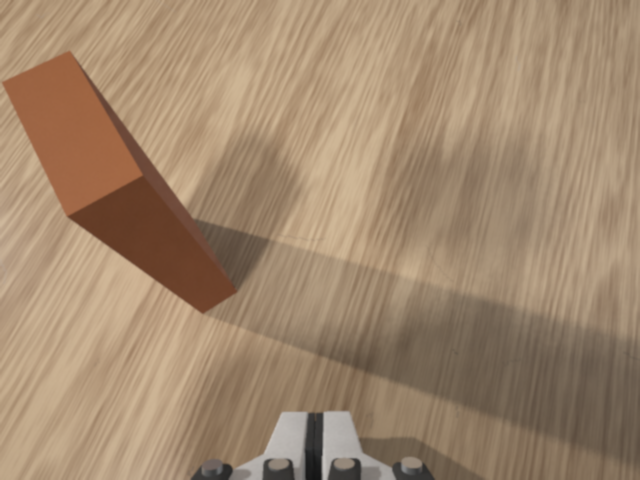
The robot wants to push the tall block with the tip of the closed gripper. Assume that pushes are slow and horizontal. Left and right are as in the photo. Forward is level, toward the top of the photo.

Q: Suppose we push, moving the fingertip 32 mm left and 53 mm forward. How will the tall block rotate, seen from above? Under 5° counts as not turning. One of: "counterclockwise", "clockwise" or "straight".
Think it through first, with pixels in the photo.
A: The push goes from [316, 447] to [227, 281].
In the photo, it goes mostly up.
The center of mass is at [154, 217]. Projected to the push's height, it's at [191, 257].
The push's line passes right of the center of mass.
Pushing up, right of the center of mass, turns it counterclockwise.
Answer: counterclockwise
